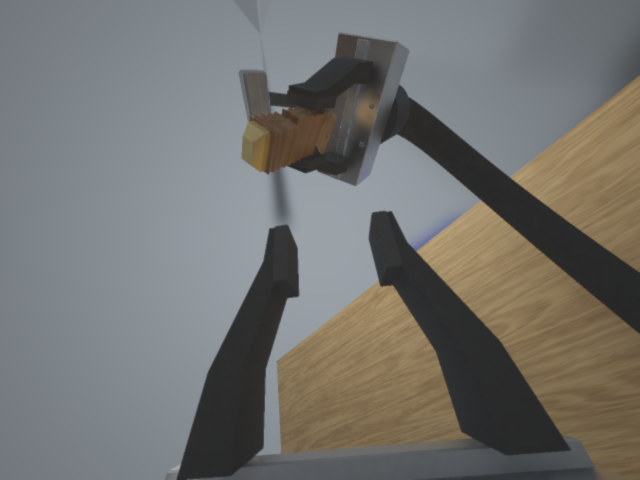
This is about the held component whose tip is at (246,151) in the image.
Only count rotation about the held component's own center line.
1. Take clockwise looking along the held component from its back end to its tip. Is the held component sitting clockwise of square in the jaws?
No
